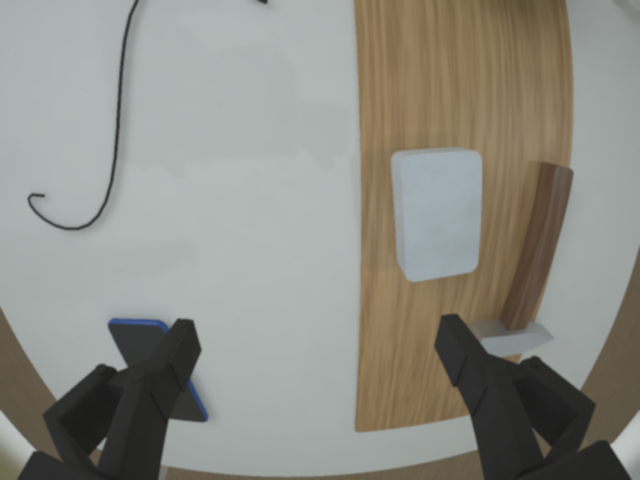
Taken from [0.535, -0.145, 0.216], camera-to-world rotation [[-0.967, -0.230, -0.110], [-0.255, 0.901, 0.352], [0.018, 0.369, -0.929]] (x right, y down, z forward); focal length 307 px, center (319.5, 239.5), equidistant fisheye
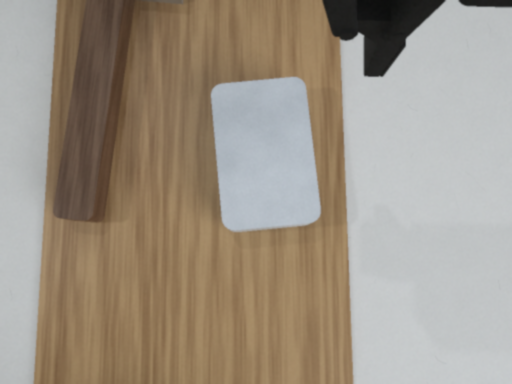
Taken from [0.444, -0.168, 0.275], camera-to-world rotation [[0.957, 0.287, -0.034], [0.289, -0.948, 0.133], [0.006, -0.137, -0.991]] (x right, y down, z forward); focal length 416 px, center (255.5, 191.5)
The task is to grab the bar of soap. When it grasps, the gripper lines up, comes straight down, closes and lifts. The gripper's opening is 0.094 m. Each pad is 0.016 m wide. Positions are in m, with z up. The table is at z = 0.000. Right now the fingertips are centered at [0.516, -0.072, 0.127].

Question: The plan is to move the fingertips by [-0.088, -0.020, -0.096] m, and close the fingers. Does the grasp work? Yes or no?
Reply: No

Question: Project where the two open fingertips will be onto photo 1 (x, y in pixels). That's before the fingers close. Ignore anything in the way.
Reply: [380, 246] and [499, 243]

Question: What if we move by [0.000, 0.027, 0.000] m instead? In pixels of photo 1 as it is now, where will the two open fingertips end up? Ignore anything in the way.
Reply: [197, 378] and [410, 377]

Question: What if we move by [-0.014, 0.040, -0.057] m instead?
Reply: [246, 331] and [398, 327]

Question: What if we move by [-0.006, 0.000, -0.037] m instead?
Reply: [231, 291] and [422, 287]

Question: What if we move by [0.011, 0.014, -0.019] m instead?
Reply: [187, 325] and [390, 325]
